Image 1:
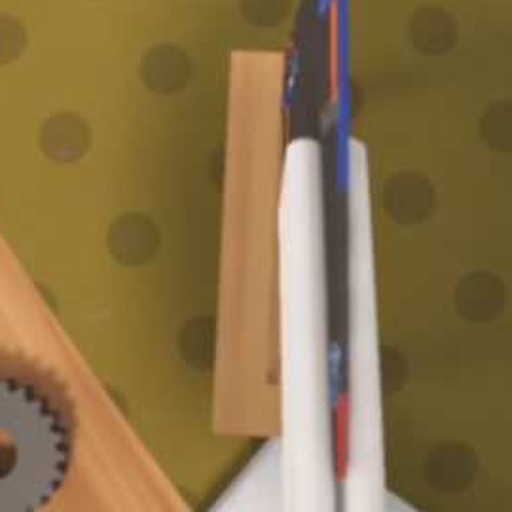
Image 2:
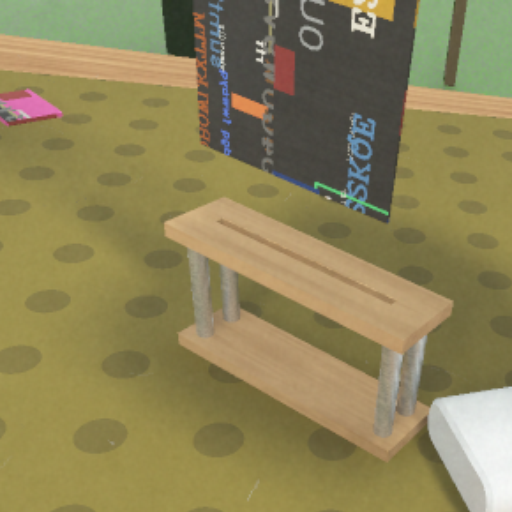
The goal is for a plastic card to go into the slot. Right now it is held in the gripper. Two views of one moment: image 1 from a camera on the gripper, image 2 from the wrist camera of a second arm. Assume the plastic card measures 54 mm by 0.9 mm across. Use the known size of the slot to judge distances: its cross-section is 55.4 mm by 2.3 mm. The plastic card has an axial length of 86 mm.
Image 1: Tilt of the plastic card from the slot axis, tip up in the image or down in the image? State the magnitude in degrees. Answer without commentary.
Up, 1 degree

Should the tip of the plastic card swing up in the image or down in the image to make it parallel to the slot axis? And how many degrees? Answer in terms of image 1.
Down, 1 degree

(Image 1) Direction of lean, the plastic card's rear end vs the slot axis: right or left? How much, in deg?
Right, 1 degree

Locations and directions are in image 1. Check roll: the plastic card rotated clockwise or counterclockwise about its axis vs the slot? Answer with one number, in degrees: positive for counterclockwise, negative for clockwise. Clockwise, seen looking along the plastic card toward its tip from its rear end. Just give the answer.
+2

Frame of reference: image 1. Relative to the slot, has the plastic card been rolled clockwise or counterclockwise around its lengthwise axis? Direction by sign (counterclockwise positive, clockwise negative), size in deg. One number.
+2

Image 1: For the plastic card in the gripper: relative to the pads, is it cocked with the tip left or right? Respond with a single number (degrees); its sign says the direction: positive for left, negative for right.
0

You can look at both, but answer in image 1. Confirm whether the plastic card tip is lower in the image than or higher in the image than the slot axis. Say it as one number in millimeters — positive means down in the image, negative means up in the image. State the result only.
-3.8

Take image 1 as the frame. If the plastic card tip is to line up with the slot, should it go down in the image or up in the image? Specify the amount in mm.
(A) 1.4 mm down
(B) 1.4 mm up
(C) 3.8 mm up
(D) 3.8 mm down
D

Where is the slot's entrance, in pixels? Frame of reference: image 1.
[280, 239]

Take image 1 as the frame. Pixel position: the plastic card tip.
[285, 212]

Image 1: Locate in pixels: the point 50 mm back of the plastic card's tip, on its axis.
[309, 196]

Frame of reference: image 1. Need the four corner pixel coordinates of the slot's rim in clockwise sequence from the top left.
[280, 96], [292, 96], [279, 383], [267, 383]

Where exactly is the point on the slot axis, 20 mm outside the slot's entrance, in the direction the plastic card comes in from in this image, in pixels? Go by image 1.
[284, 234]

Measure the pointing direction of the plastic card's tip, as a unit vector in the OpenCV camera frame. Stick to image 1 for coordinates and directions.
[-0.02, 0.23, 0.97]

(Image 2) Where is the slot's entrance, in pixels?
[302, 258]

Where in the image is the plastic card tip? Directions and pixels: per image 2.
[290, 181]

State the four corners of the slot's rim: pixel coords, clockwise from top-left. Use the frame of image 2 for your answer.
[216, 221], [223, 218], [396, 299], [390, 304]

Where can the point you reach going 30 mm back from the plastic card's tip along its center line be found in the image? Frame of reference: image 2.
[295, 39]

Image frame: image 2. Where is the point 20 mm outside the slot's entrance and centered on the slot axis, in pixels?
[303, 180]

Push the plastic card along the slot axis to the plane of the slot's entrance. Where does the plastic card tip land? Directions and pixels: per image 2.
[289, 253]

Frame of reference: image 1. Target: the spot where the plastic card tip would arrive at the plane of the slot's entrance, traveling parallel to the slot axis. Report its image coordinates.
[280, 219]

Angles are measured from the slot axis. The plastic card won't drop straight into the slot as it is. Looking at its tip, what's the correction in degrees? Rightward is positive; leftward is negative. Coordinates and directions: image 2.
+2°
